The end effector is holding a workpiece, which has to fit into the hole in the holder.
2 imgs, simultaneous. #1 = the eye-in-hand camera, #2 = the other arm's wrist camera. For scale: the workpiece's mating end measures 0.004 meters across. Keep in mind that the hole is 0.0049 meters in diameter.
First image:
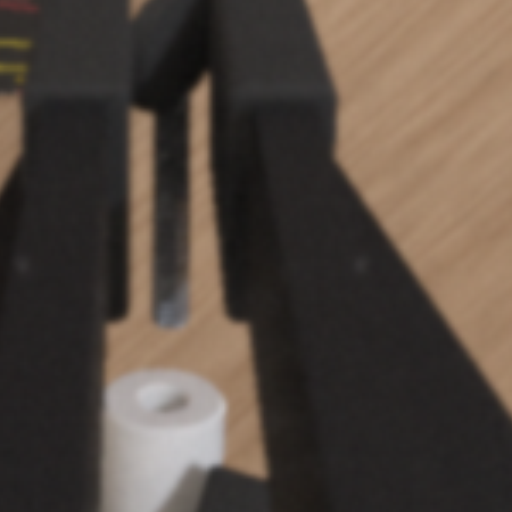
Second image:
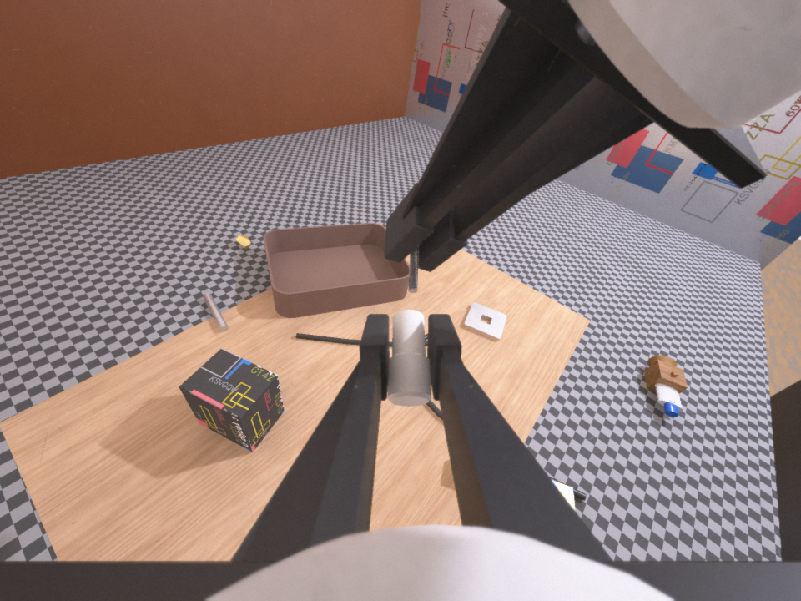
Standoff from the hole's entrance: 11 mm
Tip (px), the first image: (170, 319)
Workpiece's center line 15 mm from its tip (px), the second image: (413, 260)
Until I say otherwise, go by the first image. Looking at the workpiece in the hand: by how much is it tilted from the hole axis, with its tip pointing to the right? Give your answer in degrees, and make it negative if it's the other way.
+1.2
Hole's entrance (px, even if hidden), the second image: (408, 317)
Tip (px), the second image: (412, 291)
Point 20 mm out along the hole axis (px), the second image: (407, 277)
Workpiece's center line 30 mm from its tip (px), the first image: (172, 44)
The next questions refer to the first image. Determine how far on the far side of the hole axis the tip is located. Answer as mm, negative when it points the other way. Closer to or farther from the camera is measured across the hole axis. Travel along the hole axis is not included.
-4
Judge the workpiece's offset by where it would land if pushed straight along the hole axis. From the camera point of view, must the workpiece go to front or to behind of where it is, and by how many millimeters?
To behind, 4 mm
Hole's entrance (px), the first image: (163, 398)
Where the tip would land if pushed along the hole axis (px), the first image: (166, 417)
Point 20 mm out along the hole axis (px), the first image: (169, 216)
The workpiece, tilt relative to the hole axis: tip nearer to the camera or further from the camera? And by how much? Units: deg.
Further, 8.6°
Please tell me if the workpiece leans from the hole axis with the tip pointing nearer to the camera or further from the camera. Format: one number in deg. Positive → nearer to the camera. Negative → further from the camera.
-8.6
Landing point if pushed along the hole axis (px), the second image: (413, 313)
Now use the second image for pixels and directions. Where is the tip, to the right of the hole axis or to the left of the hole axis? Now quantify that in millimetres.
Right, 2 mm
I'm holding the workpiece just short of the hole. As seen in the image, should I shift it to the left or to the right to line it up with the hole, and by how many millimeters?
To the left, 2 mm
